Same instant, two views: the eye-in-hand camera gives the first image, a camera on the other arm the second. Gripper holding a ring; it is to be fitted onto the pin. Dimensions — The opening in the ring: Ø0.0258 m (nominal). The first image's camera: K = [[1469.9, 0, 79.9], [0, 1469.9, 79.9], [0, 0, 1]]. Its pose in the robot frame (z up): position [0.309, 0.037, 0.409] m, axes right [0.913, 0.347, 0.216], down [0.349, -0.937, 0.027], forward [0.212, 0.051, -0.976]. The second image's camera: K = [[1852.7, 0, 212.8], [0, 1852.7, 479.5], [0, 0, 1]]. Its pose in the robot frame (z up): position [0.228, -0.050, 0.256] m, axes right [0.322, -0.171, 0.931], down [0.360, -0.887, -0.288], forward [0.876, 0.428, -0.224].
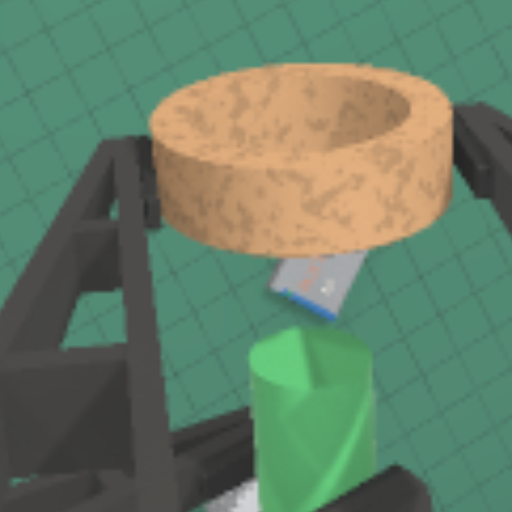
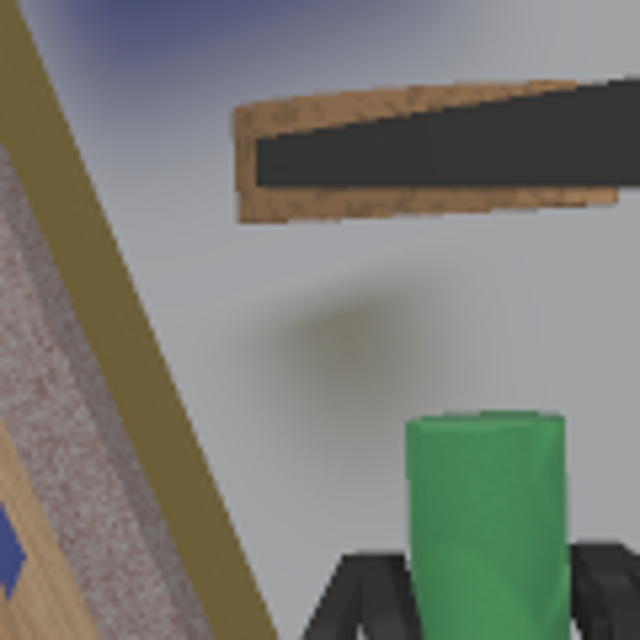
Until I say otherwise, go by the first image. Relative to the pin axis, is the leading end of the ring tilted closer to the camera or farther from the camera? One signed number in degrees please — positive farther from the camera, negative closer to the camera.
0
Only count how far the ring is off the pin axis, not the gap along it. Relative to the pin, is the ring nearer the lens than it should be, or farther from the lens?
Farther
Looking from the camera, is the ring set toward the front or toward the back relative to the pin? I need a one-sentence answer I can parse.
It is set toward the back.
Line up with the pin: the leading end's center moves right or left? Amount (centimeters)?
0.03 cm left
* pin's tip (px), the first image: [309, 356]
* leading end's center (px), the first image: [303, 193]
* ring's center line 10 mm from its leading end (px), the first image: [298, 115]
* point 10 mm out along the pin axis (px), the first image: [305, 282]
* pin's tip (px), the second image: [484, 419]
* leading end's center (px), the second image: [425, 214]
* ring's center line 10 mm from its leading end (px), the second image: [421, 105]
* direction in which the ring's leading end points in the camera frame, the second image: [0.05, 0.99, 0.13]
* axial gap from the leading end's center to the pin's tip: 1.91 cm
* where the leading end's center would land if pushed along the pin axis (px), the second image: [433, 419]
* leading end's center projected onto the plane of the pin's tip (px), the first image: [311, 334]
